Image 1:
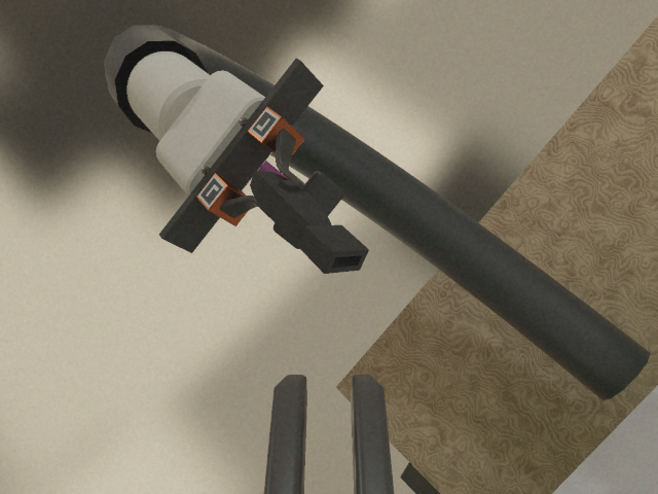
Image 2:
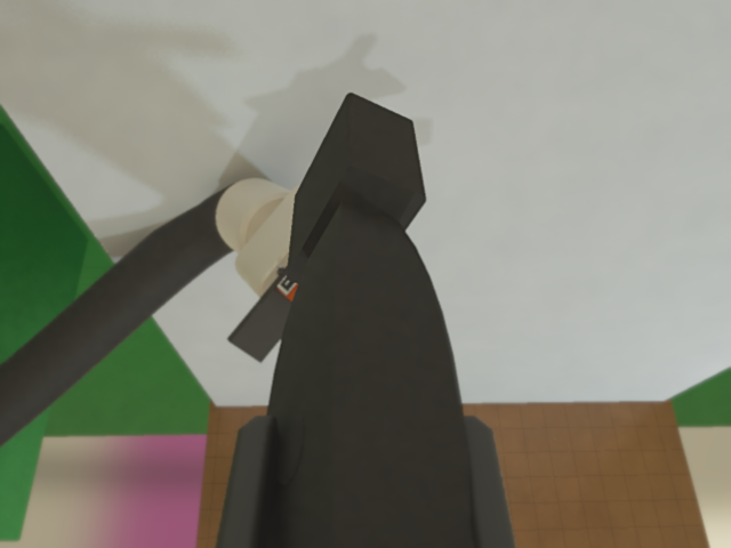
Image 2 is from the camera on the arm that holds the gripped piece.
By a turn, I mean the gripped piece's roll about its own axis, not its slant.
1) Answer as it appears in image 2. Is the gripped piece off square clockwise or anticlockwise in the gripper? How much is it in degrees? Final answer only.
clockwise, 27°

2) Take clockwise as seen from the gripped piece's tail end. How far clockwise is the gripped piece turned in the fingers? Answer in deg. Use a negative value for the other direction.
27

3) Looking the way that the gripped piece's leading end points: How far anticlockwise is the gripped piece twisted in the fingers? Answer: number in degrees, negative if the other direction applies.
-27
